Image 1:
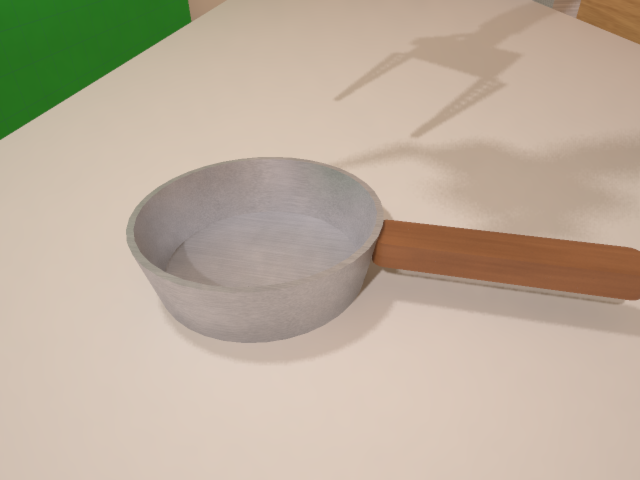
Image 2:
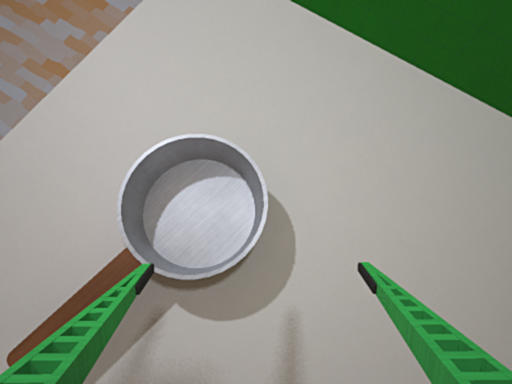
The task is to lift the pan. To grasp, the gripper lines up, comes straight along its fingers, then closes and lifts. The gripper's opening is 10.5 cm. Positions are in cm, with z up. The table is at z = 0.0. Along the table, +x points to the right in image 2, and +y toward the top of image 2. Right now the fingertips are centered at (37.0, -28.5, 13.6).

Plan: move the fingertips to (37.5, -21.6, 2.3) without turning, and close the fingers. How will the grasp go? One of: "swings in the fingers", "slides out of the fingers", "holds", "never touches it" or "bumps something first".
swings in the fingers
